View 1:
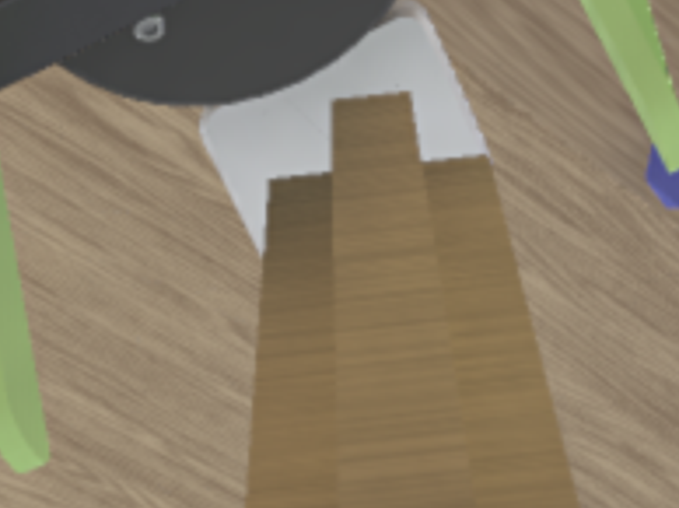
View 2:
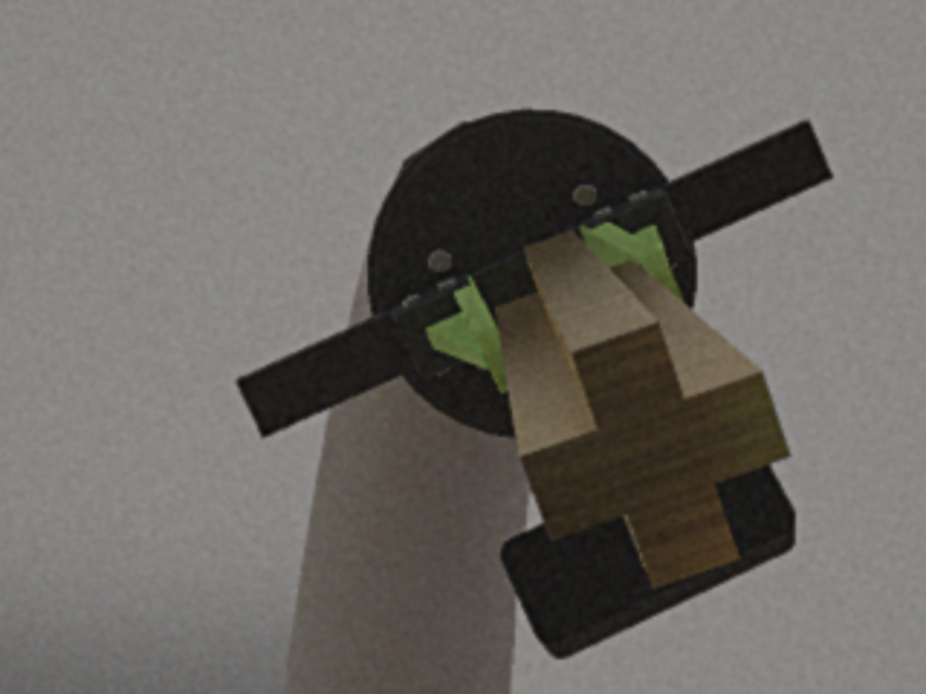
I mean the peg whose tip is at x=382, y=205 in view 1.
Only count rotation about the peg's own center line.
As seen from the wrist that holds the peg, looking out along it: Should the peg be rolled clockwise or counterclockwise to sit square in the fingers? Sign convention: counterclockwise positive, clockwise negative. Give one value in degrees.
-5
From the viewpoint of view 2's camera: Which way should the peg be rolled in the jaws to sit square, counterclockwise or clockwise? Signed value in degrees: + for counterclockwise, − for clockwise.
5
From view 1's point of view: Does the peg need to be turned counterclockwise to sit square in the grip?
No
